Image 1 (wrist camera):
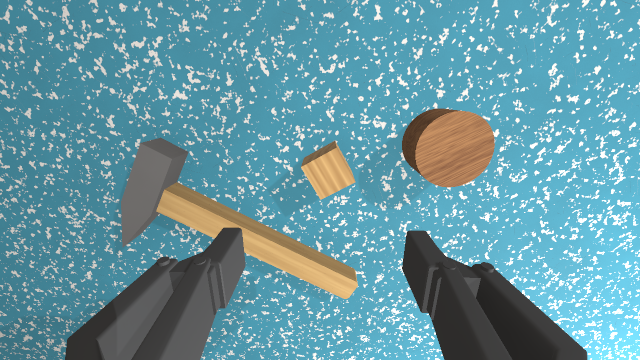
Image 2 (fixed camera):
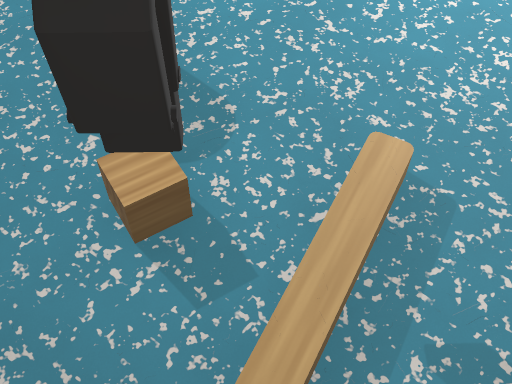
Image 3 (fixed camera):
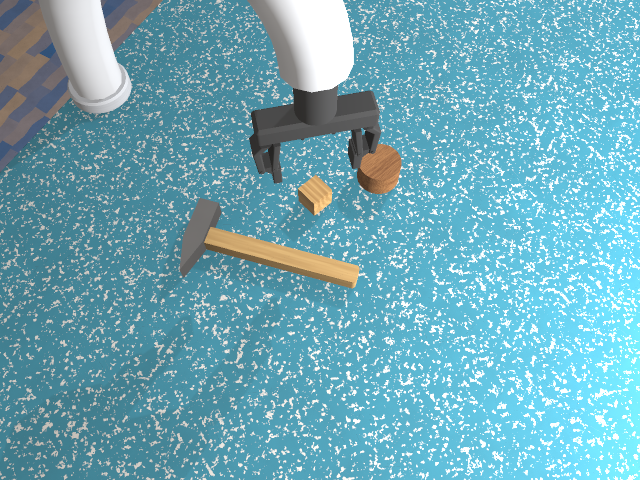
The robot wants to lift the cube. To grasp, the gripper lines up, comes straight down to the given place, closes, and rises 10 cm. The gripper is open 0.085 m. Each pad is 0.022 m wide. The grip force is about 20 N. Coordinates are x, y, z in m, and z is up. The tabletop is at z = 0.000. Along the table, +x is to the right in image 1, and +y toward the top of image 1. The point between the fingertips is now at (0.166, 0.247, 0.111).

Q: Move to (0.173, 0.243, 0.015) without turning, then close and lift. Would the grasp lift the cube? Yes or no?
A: No

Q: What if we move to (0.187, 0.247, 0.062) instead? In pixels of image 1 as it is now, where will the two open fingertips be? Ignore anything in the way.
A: (293, 209) and (412, 210)

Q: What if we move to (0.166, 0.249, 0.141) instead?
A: (222, 284) and (425, 289)
